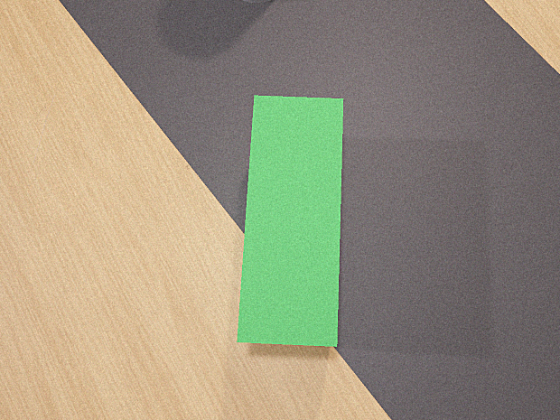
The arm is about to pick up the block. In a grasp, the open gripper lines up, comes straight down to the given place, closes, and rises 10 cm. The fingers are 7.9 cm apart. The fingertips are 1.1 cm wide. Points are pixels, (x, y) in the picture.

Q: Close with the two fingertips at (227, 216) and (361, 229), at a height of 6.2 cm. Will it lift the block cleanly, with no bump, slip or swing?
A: Yes
